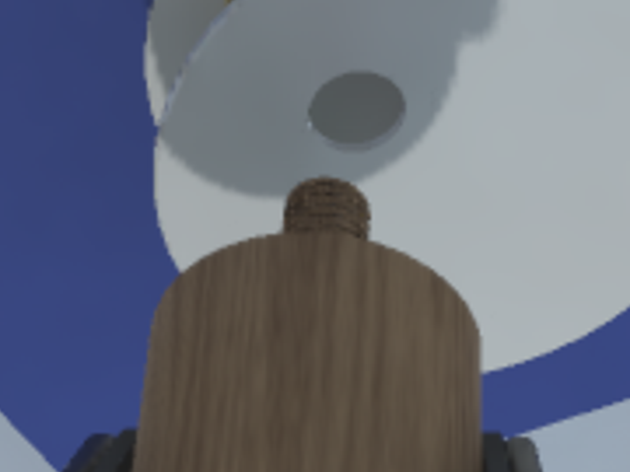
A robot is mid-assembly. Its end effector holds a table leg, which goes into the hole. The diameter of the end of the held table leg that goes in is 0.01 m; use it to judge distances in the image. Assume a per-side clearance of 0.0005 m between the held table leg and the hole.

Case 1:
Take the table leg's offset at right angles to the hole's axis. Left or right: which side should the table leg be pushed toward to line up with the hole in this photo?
right
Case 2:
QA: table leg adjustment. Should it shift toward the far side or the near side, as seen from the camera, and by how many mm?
Near side, 5.9 mm
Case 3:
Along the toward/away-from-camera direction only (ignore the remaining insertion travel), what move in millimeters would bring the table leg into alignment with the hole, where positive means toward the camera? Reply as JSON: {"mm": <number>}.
{"mm": 5.9}
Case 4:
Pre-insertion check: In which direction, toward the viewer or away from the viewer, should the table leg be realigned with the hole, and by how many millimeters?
Toward the viewer, 5.9 mm
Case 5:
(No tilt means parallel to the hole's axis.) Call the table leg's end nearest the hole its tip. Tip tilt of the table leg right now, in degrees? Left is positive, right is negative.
-9°
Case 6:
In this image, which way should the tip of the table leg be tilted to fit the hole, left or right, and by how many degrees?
Left, 9 degrees
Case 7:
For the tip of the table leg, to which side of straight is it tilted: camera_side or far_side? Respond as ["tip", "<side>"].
["tip", "far_side"]
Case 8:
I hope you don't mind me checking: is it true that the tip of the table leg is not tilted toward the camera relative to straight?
Yes
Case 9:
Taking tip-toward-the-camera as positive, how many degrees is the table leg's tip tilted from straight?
-2 degrees
